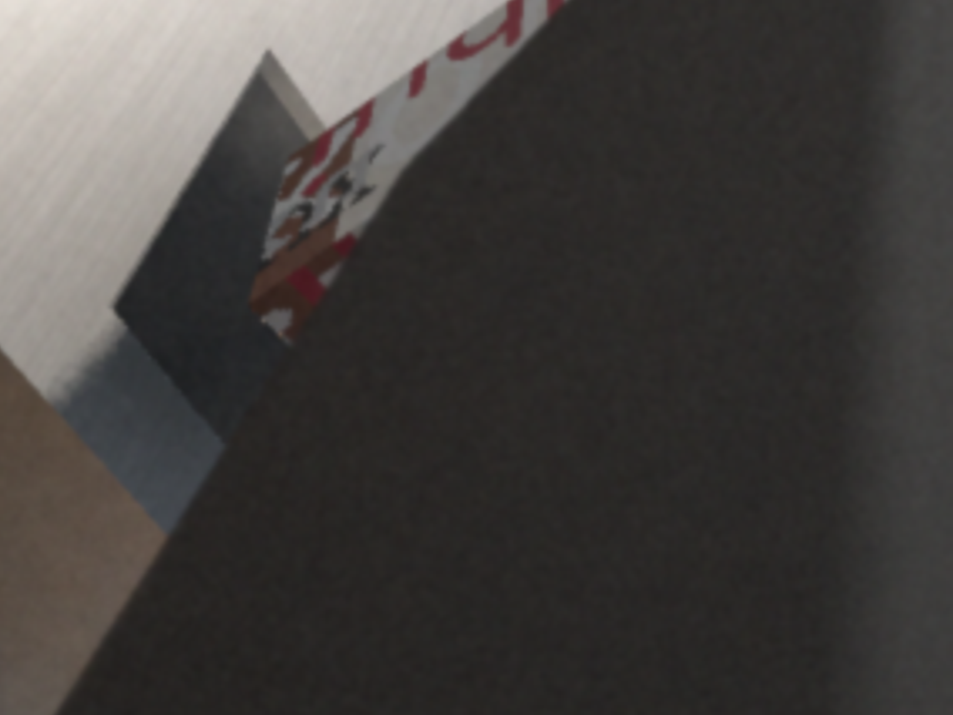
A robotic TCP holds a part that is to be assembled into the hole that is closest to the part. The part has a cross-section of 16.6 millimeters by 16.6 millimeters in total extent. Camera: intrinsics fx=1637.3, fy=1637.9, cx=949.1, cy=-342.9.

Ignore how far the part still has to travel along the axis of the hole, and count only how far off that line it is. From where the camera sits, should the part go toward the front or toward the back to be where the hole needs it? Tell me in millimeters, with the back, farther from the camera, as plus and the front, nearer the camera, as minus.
+2.1 mm
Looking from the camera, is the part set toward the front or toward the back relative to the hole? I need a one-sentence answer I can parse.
It is set toward the front.
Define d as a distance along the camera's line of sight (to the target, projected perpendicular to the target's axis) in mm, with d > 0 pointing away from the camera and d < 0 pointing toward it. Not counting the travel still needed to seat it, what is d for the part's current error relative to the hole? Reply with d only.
-2.1
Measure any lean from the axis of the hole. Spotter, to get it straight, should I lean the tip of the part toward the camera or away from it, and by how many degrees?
Away from the camera, 9°
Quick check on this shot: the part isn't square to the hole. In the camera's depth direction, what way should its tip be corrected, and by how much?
Away from the camera, 9°
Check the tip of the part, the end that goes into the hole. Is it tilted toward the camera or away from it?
Toward the camera
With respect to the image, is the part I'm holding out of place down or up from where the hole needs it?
down
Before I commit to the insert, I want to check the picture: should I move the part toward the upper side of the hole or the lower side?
Move it toward the upper side in the picture.
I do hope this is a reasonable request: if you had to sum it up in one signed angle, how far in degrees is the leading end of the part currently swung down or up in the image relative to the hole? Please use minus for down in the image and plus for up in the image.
-19°
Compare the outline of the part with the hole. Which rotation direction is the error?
Clockwise
